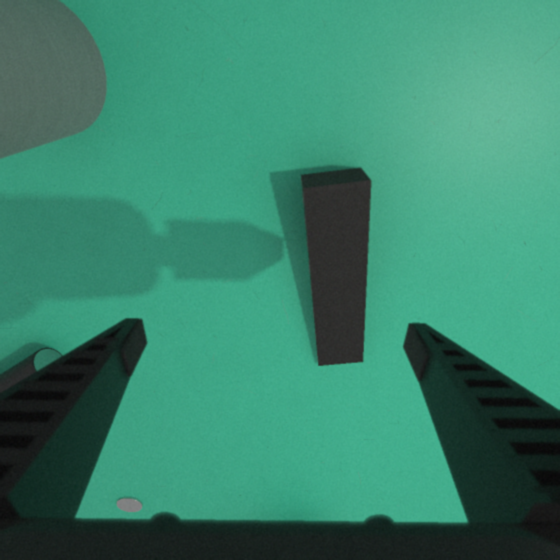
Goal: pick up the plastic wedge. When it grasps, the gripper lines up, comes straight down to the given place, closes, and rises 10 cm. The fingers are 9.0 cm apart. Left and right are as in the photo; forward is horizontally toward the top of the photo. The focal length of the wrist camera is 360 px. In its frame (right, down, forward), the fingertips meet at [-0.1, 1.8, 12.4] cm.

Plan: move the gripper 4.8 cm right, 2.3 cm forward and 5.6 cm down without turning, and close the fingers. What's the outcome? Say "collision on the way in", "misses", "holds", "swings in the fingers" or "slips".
holds

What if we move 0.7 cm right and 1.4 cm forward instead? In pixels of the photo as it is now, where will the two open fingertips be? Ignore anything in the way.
[158, 298] and [433, 302]

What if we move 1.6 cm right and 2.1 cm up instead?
[177, 375] and [481, 380]

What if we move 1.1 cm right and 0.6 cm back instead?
[180, 344] and [433, 348]

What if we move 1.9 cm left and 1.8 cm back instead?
[103, 368] and [345, 372]

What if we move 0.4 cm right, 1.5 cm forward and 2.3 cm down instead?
[167, 262] and [404, 266]

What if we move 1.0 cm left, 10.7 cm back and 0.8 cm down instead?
[170, 485] and [344, 487]

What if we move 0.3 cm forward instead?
[143, 324] and [406, 328]
